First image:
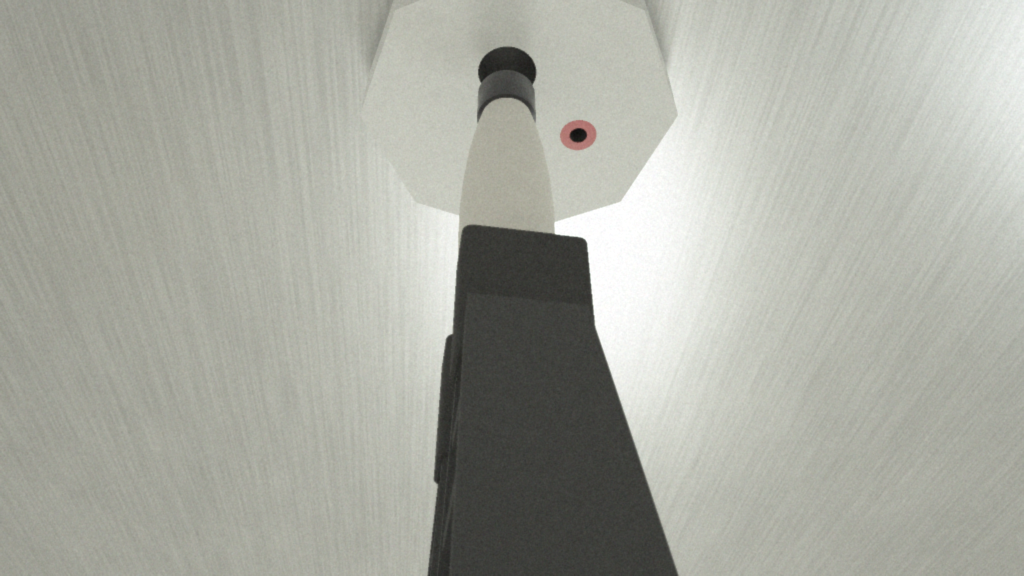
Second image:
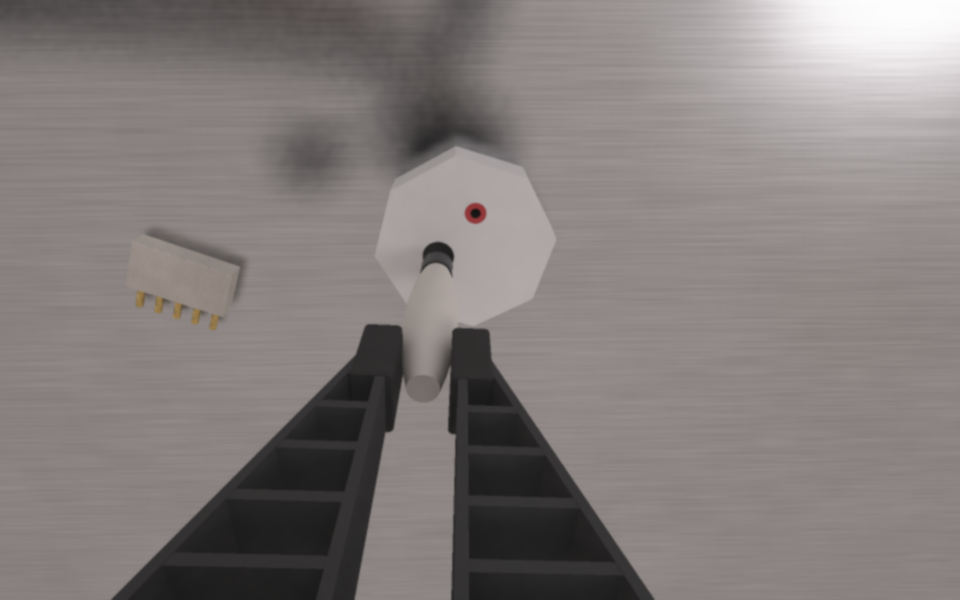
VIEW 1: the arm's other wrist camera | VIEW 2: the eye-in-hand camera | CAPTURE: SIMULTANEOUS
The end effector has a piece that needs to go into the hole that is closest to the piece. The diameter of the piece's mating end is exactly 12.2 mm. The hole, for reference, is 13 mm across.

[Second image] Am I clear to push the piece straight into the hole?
Yes. It's lined up and straight, so slide it straight in.
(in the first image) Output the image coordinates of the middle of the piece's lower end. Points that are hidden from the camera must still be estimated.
(506, 93)
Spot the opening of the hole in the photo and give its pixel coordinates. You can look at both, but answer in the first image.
(507, 72)
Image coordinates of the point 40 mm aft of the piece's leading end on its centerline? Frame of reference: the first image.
(506, 216)
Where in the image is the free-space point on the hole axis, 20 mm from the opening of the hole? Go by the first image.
(507, 125)
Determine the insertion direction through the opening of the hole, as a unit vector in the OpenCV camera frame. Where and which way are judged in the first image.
[0.00, -0.72, 0.70]
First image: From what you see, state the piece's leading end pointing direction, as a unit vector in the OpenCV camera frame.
[-0.01, -0.72, 0.70]
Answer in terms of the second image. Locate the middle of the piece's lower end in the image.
(437, 265)
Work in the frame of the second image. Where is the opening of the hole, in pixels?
(438, 256)
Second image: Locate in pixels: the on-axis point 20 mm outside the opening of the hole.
(435, 277)
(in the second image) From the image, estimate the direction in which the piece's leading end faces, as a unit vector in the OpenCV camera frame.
[-0.02, -0.46, 0.89]
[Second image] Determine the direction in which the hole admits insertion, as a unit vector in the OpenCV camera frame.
[-0.02, -0.47, 0.88]
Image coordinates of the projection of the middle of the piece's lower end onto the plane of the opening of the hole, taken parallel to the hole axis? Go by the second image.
(438, 256)
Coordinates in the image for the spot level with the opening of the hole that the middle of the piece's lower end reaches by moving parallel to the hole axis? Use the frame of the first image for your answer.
(506, 72)
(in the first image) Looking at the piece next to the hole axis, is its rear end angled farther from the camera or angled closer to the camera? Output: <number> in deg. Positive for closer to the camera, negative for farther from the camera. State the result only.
0
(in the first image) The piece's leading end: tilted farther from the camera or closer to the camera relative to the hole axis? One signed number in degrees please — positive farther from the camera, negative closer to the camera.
0
